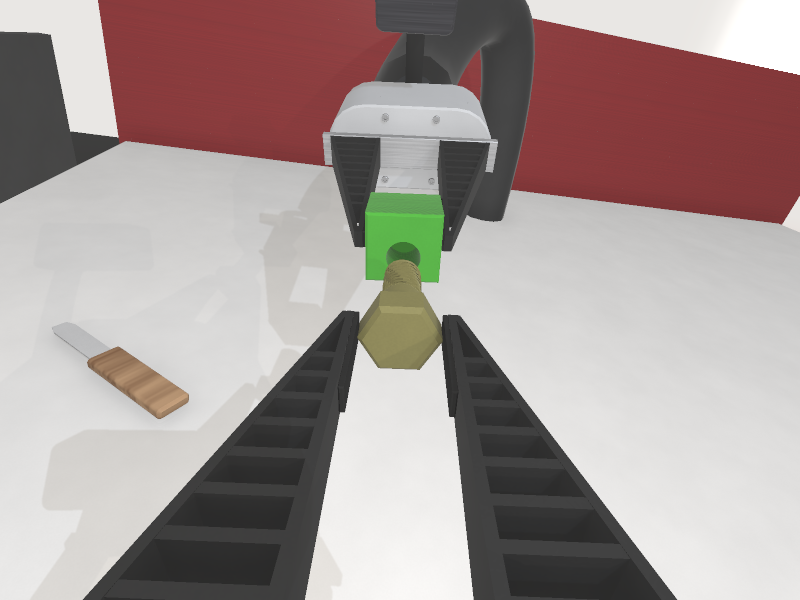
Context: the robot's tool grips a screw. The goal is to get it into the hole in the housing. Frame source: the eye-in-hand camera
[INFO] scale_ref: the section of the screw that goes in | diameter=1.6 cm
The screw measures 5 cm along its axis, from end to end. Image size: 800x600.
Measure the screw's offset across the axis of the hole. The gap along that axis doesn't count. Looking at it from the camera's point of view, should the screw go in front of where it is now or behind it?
behind

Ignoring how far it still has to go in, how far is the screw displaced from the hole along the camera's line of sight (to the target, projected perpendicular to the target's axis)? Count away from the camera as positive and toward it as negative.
-2.2 mm

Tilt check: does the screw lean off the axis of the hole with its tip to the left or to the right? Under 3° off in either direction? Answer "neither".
neither

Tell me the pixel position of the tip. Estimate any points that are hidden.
(402, 275)

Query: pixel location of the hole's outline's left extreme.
(385, 257)

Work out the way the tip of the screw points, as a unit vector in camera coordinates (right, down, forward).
[0.02, -0.49, 0.87]

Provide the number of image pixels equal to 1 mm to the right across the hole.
2.1

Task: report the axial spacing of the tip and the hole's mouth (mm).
23.7

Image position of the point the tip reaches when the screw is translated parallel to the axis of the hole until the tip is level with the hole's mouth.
(403, 253)

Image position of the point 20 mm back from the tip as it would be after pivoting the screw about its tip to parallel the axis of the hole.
(401, 298)
